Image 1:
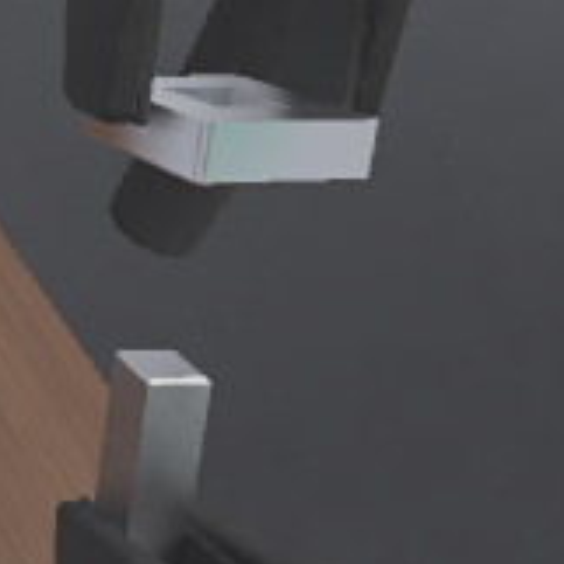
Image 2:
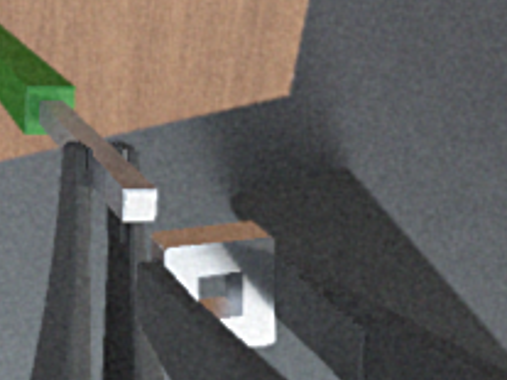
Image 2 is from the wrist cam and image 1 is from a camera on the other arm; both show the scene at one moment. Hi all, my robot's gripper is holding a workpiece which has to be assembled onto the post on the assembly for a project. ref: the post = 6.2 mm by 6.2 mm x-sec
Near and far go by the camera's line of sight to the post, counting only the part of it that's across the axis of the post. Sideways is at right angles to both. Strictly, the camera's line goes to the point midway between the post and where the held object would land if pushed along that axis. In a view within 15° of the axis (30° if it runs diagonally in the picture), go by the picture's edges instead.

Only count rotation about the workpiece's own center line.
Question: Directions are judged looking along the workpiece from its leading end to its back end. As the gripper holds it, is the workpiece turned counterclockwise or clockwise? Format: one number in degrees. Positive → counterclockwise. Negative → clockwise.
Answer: -6

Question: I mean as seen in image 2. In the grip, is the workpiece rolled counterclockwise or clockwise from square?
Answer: Counterclockwise
